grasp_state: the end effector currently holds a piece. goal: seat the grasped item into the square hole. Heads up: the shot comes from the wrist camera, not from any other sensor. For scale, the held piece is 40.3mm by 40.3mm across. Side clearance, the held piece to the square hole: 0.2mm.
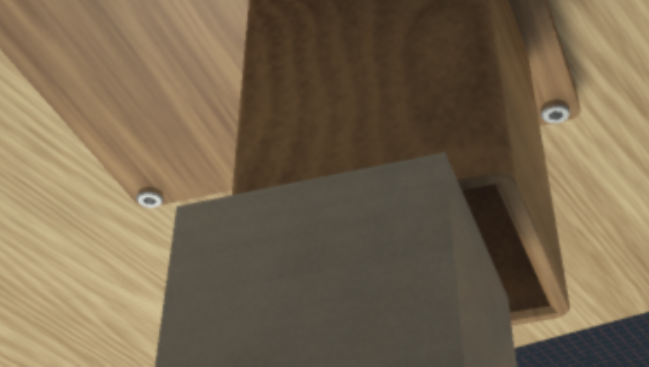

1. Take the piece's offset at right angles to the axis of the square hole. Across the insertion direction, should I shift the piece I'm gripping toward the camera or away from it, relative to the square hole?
I should shift it away from the camera.

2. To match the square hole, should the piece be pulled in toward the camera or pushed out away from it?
Pushed out

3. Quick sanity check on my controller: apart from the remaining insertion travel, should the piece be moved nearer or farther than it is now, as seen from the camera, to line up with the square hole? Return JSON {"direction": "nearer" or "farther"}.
{"direction": "farther"}

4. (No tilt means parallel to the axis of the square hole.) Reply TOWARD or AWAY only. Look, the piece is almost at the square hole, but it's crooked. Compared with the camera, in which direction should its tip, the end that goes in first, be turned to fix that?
TOWARD

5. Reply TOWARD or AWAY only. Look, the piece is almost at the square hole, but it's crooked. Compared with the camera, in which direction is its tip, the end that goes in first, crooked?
AWAY

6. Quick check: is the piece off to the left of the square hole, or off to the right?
It's off to the left.
